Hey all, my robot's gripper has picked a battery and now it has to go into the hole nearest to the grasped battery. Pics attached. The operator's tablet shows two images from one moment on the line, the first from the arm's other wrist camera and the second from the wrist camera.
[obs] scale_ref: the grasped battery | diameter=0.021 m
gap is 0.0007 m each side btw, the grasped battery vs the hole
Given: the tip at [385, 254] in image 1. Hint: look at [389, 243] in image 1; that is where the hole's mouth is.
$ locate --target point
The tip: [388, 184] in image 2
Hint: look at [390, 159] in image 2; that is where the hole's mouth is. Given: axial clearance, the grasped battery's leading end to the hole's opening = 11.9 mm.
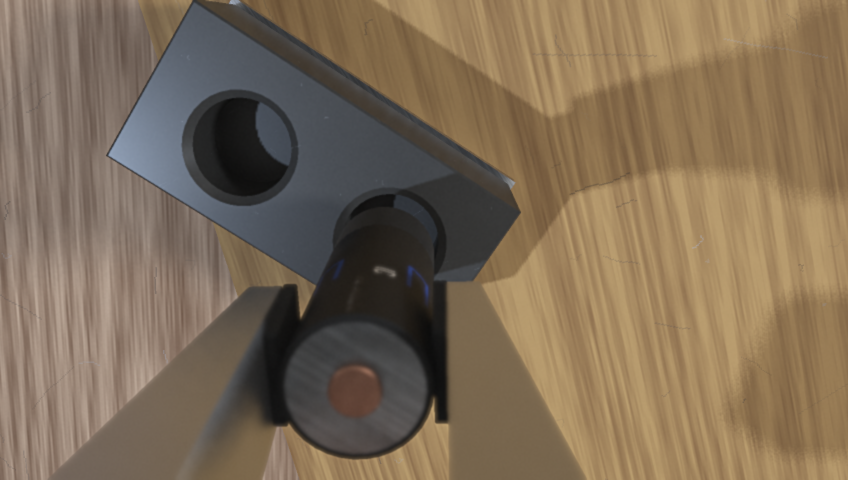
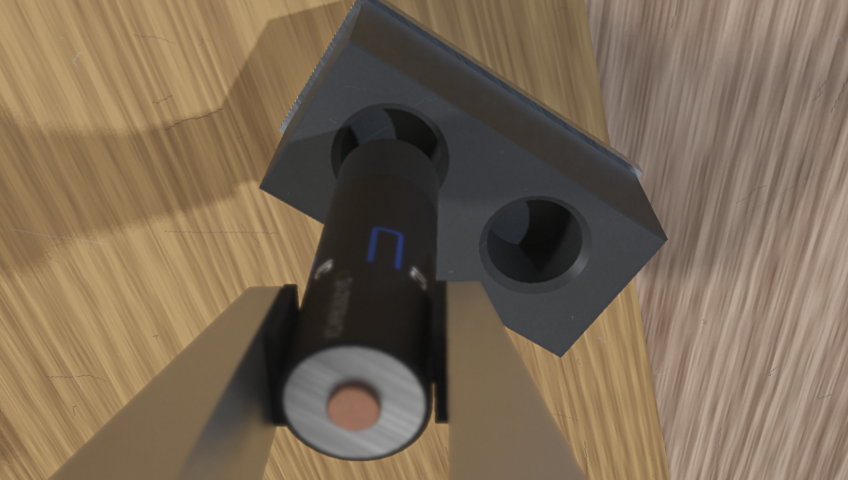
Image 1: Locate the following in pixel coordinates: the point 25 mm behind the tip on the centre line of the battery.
[377, 288]
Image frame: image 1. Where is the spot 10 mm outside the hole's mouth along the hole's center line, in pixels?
[386, 254]
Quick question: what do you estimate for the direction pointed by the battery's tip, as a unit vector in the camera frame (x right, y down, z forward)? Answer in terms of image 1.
[0.01, -0.24, 0.97]
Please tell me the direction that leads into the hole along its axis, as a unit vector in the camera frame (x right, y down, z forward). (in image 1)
[0.02, -0.24, 0.97]
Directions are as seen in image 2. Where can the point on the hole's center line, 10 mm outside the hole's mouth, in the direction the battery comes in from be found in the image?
[387, 178]
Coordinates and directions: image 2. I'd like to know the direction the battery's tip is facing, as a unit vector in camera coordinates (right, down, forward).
[0.03, -0.48, 0.88]
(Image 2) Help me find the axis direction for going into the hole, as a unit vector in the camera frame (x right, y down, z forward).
[0.02, -0.48, 0.88]
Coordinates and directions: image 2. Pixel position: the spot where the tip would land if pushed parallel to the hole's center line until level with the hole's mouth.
[391, 162]
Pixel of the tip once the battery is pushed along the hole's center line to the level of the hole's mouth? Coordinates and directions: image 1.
[388, 241]
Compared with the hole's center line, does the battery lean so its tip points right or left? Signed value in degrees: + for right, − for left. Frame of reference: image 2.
0
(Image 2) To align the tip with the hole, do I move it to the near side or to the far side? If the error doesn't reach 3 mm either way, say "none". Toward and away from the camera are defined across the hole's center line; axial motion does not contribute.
none
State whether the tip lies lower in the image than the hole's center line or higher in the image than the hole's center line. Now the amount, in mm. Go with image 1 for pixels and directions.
0.6 mm higher
